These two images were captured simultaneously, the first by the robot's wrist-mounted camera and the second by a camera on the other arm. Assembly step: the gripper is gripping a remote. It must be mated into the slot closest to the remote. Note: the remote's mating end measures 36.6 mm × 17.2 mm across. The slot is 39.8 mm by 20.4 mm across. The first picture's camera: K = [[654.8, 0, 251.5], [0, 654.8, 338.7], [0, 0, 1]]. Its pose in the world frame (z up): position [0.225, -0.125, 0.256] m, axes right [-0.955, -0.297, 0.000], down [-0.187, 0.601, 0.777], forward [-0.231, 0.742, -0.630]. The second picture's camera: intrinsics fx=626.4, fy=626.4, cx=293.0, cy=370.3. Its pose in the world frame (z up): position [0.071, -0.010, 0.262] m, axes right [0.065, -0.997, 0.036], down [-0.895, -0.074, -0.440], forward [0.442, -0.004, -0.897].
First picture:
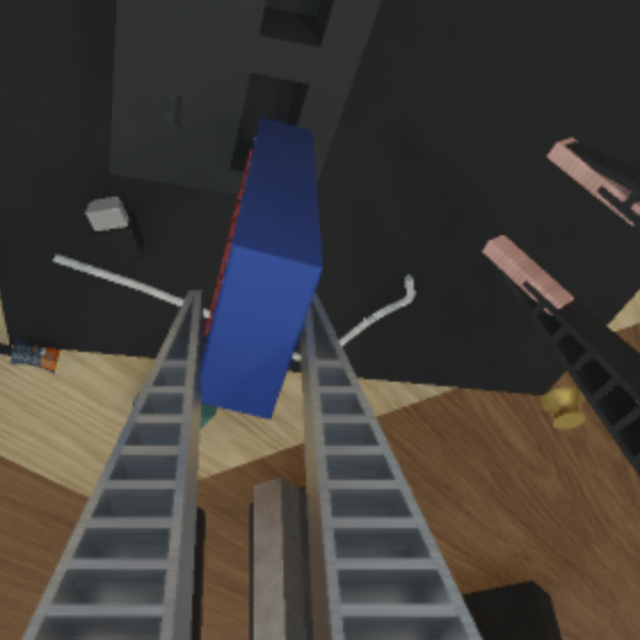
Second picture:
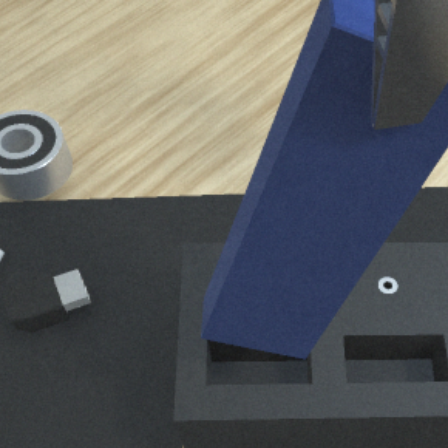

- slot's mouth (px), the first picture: x=267, y=129
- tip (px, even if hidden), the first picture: x=271, y=177
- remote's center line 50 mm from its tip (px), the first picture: x=265, y=232
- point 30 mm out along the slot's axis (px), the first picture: x=268, y=181
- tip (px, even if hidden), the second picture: x=254, y=329
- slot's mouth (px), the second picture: x=259, y=360
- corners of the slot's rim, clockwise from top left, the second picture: x=207, y=337, x=310, y=335, x=312, y=383, x=205, y=385
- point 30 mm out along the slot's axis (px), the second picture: x=257, y=319
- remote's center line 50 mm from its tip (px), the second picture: x=308, y=226
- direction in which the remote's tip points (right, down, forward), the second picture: [-0.35, 0.53, 0.77]
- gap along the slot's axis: 25.6 mm
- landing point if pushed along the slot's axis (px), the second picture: x=255, y=363
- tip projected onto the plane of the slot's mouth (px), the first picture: x=270, y=133

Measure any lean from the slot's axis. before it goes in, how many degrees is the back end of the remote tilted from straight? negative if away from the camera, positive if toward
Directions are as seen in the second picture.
-7°

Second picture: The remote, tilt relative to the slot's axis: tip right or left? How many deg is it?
left, 19°

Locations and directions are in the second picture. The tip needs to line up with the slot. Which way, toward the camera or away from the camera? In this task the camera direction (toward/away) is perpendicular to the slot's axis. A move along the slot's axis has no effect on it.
away

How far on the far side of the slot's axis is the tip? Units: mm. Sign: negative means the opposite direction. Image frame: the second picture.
-1.4

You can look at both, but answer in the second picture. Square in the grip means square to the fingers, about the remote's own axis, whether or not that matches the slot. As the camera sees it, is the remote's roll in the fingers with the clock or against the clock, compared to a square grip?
with the clock

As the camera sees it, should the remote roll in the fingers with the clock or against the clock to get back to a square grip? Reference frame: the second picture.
against the clock

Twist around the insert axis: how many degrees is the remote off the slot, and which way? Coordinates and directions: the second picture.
2°, clockwise

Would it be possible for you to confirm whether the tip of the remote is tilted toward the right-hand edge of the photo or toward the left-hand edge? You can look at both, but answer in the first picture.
It is tilted toward the right-hand edge.

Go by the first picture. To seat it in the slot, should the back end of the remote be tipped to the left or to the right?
right
